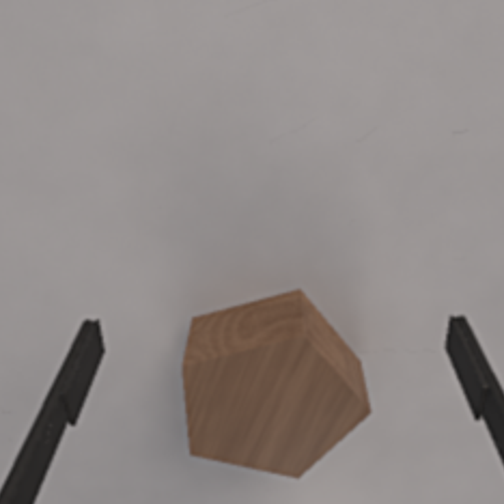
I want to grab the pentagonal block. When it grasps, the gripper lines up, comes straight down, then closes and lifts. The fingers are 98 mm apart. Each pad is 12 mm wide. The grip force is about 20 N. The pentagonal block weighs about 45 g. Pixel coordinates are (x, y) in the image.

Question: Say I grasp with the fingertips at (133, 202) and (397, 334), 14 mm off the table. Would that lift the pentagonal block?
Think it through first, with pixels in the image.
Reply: Way in: clear.
Between the pads: nothing. They close 3 mm to the side of it.
Answer: No.
